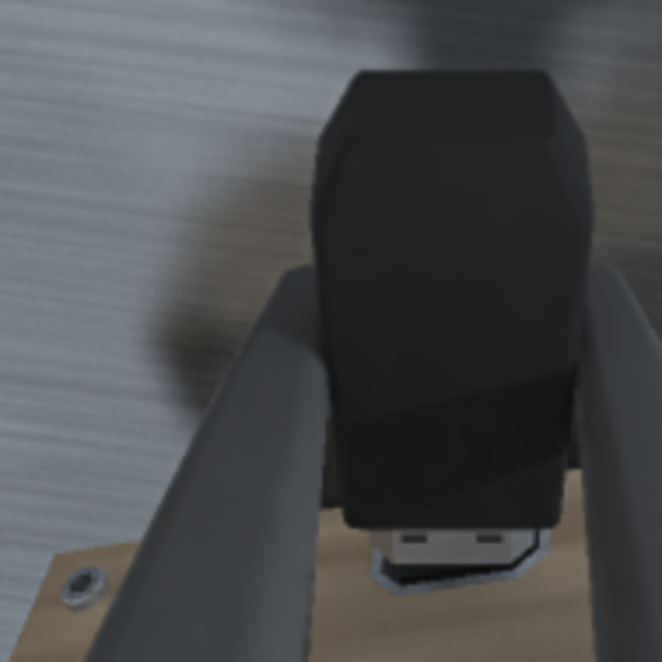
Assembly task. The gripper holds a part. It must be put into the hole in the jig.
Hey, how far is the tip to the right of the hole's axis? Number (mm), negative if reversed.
0

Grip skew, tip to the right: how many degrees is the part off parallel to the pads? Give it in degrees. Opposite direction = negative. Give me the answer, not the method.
0.0

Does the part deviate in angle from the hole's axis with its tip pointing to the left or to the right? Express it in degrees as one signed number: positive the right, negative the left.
-11.1

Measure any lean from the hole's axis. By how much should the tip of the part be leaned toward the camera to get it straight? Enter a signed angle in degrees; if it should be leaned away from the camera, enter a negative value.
18.0°

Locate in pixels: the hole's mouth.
(458, 556)

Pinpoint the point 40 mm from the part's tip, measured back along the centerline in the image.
(451, 219)

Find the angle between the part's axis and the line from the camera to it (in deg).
29.0°

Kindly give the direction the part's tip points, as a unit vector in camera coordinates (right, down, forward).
[0.00, 0.75, 0.66]

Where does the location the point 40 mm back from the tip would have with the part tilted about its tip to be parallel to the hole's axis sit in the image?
(293, 152)

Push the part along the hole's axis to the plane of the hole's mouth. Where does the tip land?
(458, 557)
